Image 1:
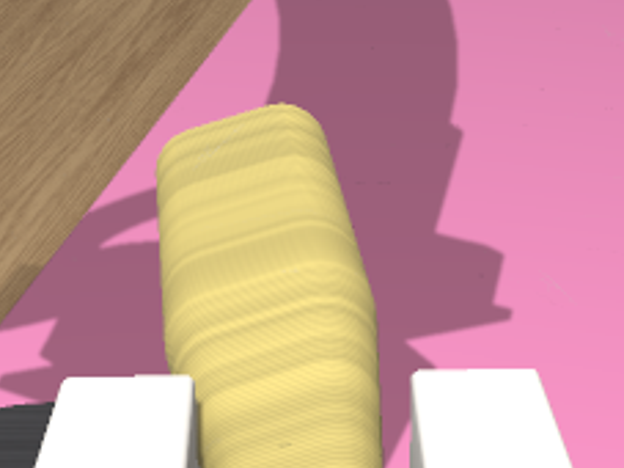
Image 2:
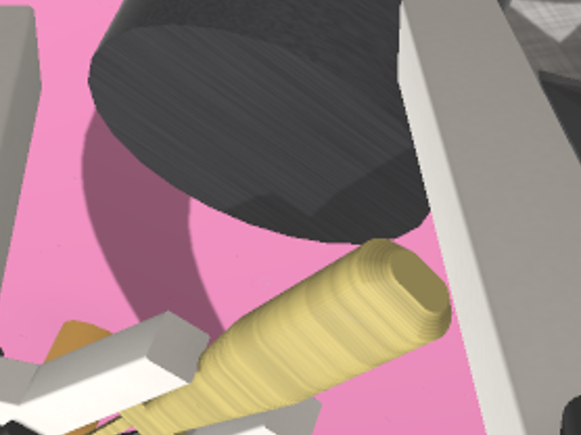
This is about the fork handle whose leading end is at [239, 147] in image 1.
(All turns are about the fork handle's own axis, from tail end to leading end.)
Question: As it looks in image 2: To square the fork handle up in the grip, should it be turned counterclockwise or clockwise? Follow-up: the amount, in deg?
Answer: 15.8° counterclockwise
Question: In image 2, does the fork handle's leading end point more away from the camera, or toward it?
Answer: toward
